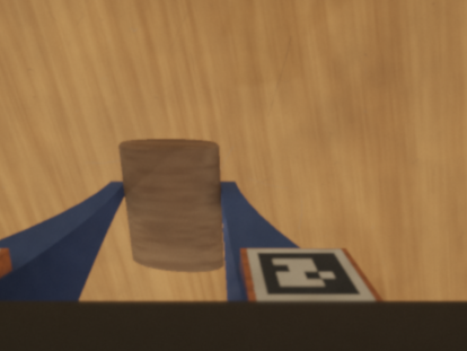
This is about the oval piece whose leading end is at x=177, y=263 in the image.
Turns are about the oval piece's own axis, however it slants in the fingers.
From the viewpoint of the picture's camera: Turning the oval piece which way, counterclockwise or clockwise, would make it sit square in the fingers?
counterclockwise
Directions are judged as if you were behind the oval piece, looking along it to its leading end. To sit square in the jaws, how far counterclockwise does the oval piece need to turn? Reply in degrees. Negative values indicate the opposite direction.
14
